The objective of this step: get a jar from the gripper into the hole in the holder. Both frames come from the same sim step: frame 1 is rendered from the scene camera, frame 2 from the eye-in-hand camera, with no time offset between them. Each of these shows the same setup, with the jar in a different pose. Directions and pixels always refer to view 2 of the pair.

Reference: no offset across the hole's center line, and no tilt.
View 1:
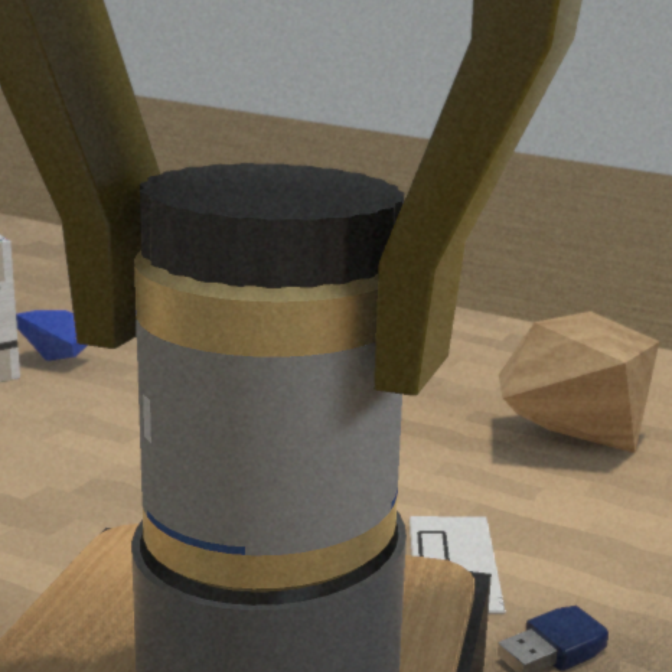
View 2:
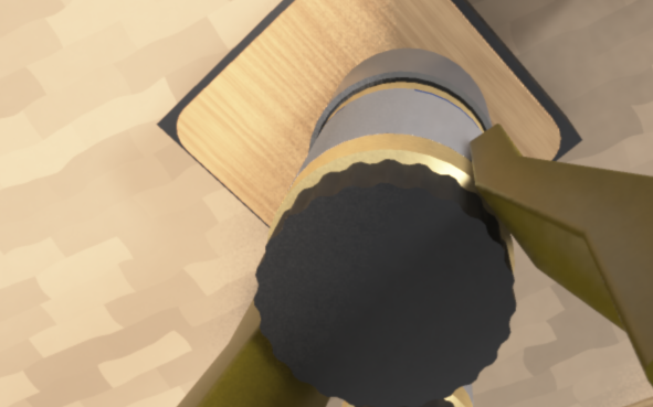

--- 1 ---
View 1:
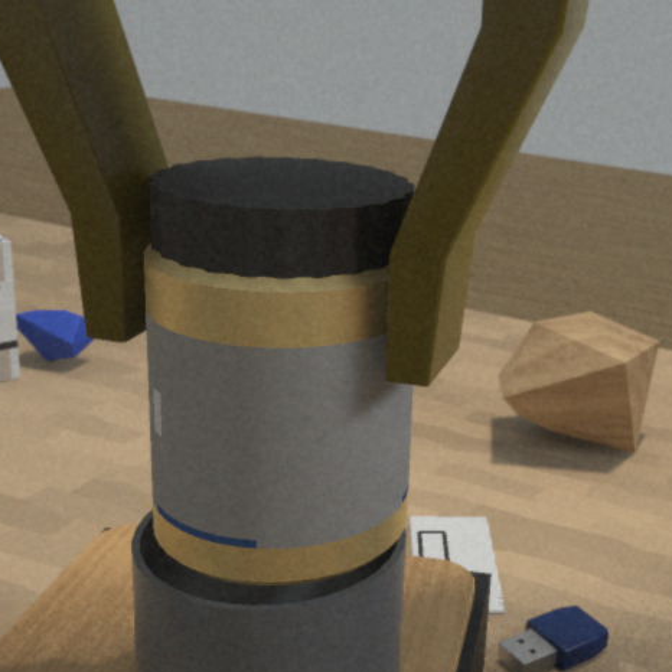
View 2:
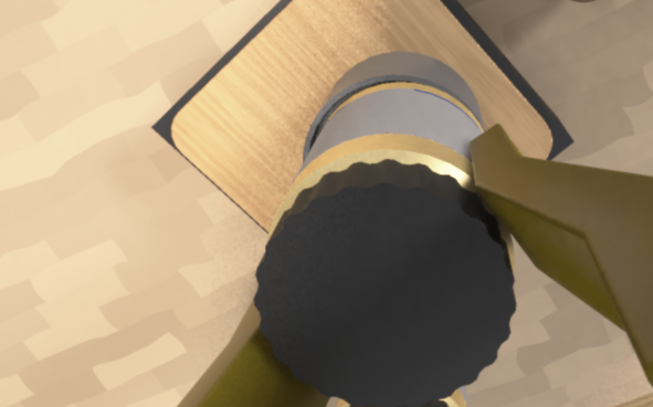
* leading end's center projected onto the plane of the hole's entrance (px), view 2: (404, 163)
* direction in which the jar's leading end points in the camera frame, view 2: [0.00, -0.35, 0.94]

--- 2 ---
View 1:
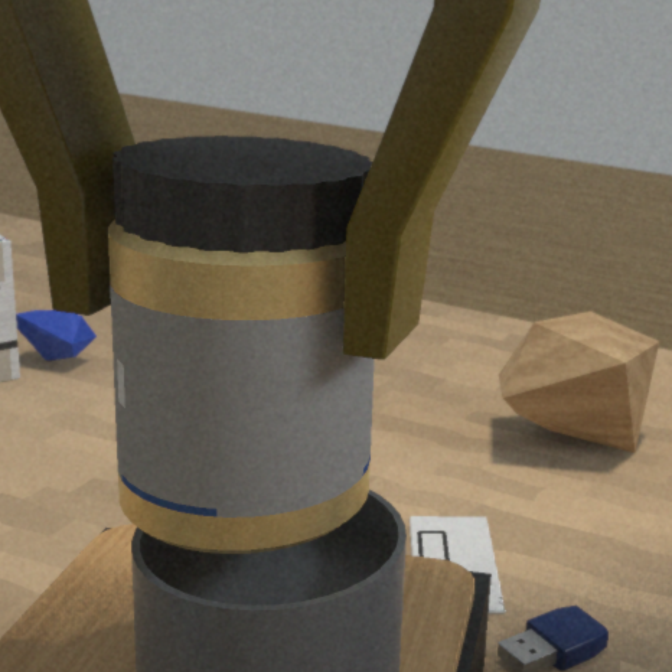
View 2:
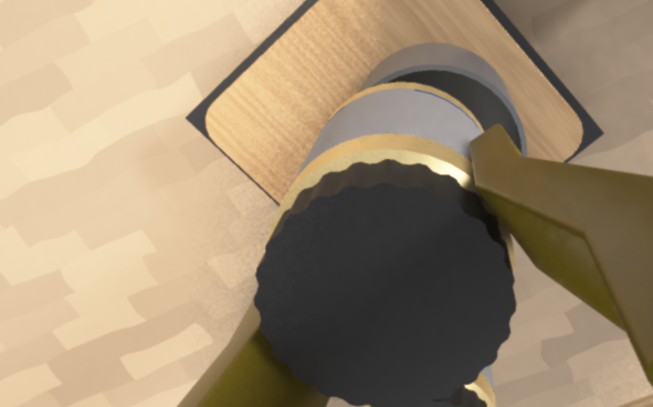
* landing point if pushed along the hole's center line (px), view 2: (404, 160)
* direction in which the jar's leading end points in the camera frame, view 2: [0.00, -0.35, 0.94]
